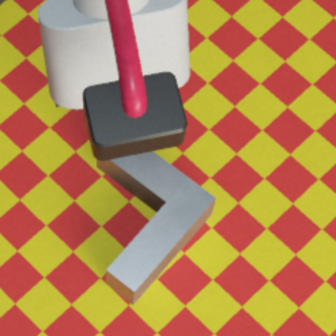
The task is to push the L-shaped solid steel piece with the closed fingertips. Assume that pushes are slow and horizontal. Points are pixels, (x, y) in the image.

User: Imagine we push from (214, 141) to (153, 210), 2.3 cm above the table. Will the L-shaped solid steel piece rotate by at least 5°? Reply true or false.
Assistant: false
